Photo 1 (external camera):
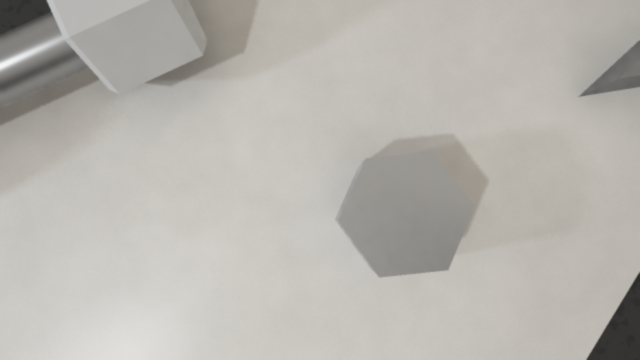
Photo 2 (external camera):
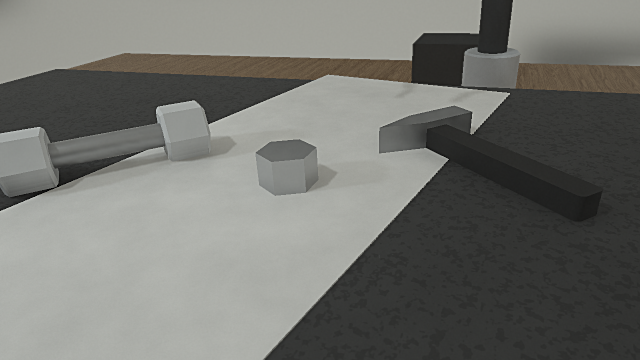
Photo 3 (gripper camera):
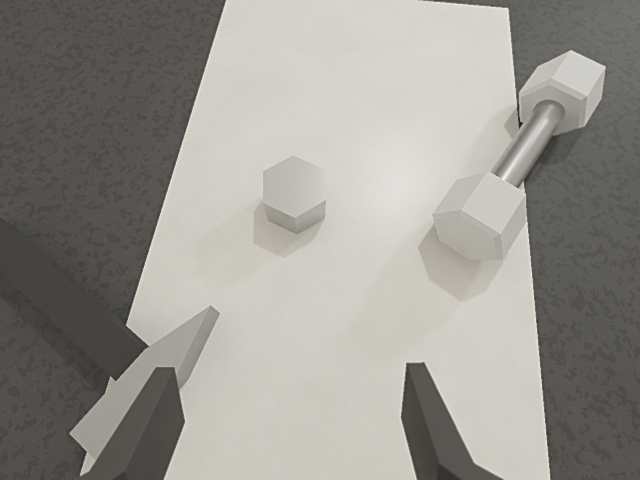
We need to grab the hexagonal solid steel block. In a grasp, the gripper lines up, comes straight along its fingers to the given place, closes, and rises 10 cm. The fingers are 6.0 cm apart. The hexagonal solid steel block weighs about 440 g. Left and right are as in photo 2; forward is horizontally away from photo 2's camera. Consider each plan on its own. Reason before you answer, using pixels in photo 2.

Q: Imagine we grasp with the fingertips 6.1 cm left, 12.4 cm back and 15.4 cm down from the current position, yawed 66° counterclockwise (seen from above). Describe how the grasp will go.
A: Open fingertips: (251, 175) and (305, 154)
Their height above the table: 1.4 cm
Way in: clear.
The fingers overlap it by 2.2 cm from their tips.
Width at the pads: 4.5 cm
Once gripped, the pads press on it head-on.
Weight: about 440 g
Center of mass: (287, 166)
The pads can hold that.
Answer: It's held firmly, and lifts cleanly.

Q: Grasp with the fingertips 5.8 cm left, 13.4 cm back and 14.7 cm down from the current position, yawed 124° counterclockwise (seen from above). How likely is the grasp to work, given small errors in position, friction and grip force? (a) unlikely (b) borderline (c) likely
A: Open fingertips: (279, 149) and (284, 176)
Their height above the table: 2.1 cm
Way in: clear.
The fingers overlap it by 2.2 cm from their tips.
Width at the pads: 4.5 cm
Once gripped, the pads press on it head-on.
Weight: about 440 g
Center of mass: (287, 166)
The pads can hold that.
Answer: c

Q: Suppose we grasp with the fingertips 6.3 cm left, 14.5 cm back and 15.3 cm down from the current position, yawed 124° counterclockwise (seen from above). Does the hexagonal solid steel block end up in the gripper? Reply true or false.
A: Open fingertips: (273, 159) and (278, 189)
Their height above the table: 1.5 cm
Way in: a finger hits the hexagonal solid steel block at (268, 143).
Answer: false

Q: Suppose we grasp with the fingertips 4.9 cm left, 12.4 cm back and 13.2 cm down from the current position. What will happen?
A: Open fingertips: (261, 137) and (321, 145)
Their height above the table: 3.5 cm
Way in: clear.
The fingers overlap it by 0.4 cm from their tips.
They meet a corner or a slope.
That's too steep for friction to hold.
Answer: It slips out as the fingers close.

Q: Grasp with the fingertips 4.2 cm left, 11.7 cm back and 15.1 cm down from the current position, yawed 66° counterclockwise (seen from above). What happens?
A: Open fingertips: (273, 167) and (325, 148)
Their height above the table: 1.7 cm
Way in: a finger hits the hexagonal solid steel block at (261, 147).
Answer: A finger hits the hexagonal solid steel block on the way in.
